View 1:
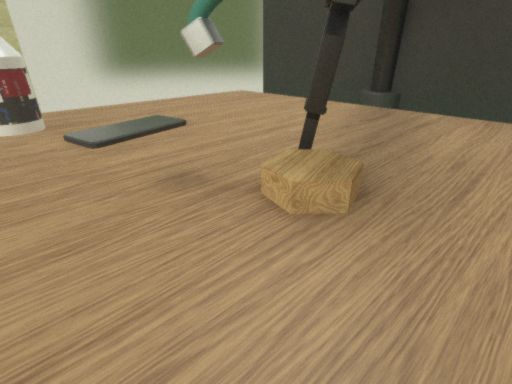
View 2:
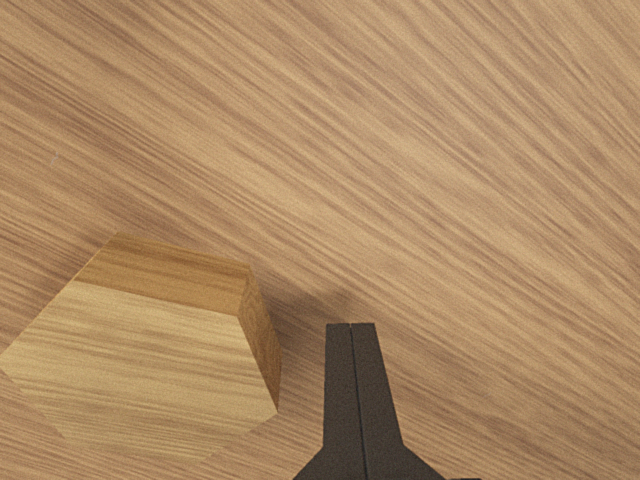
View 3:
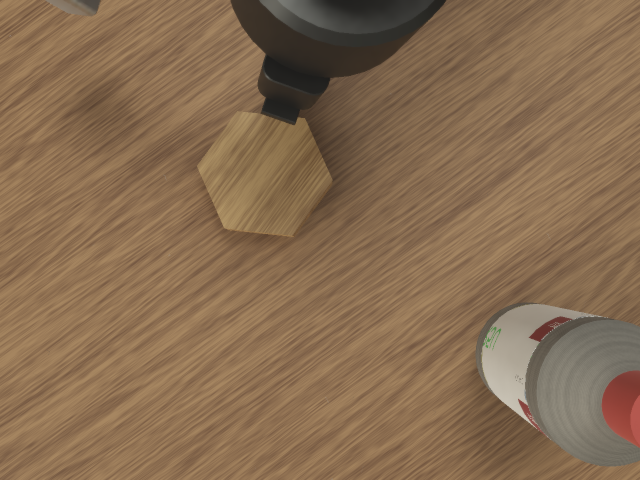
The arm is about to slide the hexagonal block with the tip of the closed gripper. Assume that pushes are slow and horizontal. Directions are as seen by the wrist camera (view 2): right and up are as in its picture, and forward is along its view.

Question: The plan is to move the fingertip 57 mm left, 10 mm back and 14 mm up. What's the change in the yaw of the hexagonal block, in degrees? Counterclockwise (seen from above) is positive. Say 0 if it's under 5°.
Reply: 34

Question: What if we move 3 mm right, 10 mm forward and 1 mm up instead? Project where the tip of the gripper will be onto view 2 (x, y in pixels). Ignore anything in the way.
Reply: (355, 323)

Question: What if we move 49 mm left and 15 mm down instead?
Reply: (188, 383)
